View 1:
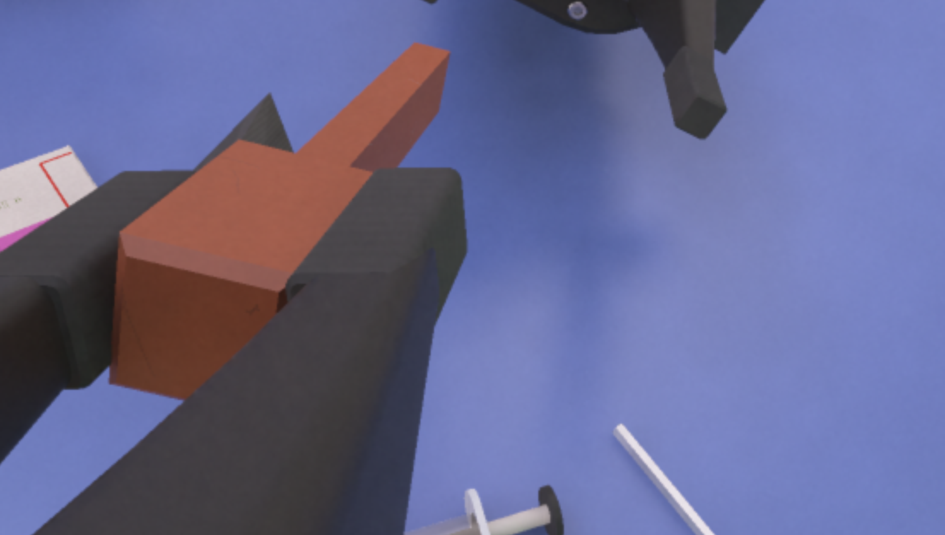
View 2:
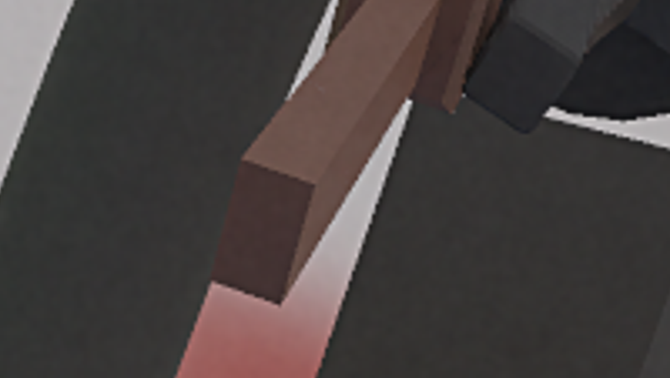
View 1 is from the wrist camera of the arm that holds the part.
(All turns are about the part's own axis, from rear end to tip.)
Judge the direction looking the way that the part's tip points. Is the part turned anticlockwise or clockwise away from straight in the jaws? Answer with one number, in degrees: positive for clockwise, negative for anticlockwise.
16
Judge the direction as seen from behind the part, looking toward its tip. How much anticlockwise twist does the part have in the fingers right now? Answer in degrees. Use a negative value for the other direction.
-16
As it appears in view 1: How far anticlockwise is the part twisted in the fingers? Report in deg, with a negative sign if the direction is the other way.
-16
